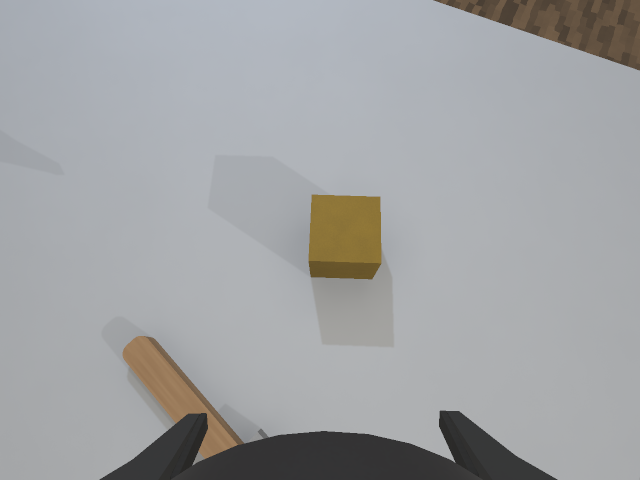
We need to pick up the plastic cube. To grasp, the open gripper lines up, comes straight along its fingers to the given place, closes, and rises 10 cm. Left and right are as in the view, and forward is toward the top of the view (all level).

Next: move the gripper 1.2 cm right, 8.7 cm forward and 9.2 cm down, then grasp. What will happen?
It's held firmly, and lifts cleanly.

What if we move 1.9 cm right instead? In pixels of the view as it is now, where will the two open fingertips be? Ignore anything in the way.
[268, 420] and [500, 417]

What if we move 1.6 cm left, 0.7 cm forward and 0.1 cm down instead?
[162, 394] and [386, 392]

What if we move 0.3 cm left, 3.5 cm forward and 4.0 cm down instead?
[234, 320] and [396, 318]

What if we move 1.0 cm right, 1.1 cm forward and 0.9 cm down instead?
[247, 382] and [456, 379]

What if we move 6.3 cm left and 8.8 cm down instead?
[137, 397] and [271, 396]

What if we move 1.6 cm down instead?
[220, 414] and [425, 411]

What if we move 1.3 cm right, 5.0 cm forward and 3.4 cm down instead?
[270, 284] and [432, 282]

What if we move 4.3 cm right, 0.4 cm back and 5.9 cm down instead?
[338, 411] and [495, 410]
